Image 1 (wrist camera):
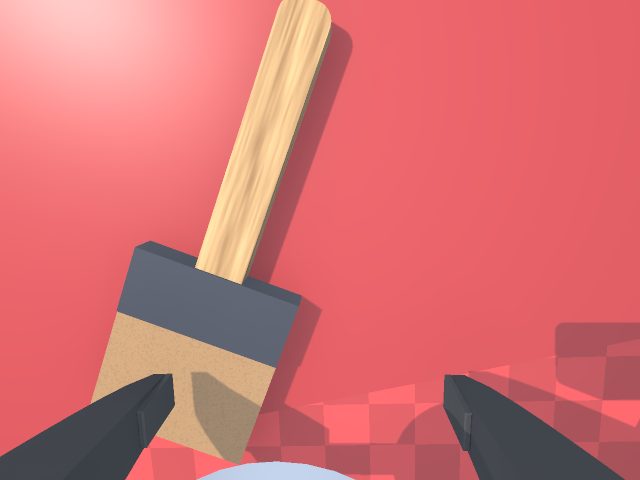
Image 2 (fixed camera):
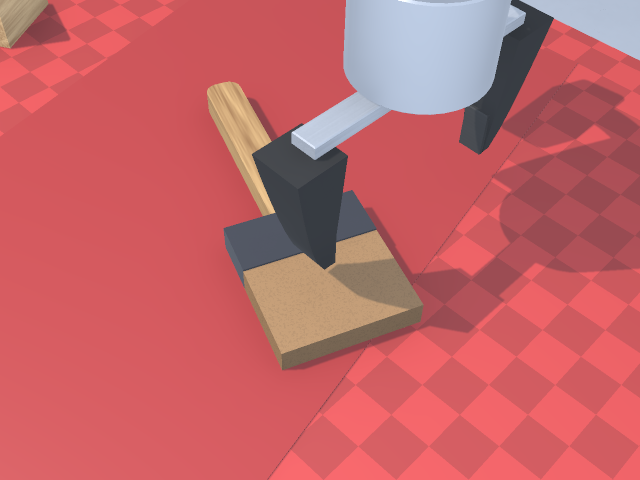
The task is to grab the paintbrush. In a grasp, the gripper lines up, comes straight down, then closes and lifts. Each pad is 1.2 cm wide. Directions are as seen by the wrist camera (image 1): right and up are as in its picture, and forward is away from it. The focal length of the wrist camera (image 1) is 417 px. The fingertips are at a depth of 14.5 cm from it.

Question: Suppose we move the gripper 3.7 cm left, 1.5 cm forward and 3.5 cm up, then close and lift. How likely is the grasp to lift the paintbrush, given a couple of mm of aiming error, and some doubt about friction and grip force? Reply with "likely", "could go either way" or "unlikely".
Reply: likely

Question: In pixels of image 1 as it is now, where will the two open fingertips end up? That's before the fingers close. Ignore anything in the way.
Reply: [92, 284] and [335, 283]

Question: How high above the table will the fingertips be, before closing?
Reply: 0.5 cm

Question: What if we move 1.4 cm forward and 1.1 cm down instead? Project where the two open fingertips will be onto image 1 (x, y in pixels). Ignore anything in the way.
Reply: [186, 405] and [432, 406]
